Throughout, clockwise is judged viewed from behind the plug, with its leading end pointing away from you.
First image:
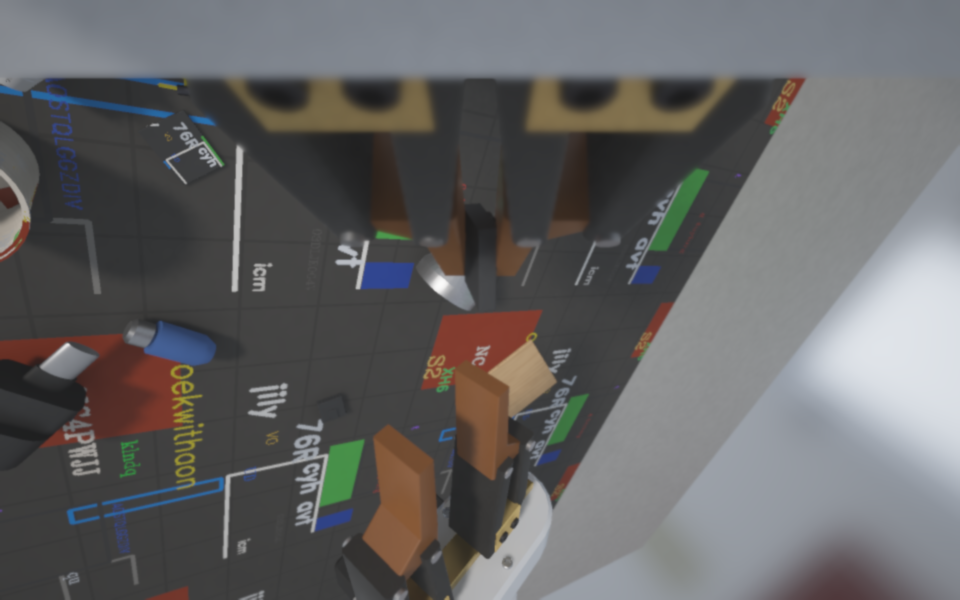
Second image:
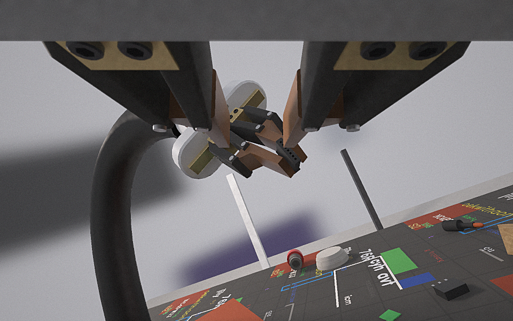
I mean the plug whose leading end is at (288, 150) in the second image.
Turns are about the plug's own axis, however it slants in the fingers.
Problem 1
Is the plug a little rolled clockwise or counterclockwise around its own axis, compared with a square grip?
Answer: Counterclockwise
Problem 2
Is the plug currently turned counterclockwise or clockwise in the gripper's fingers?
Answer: Counterclockwise
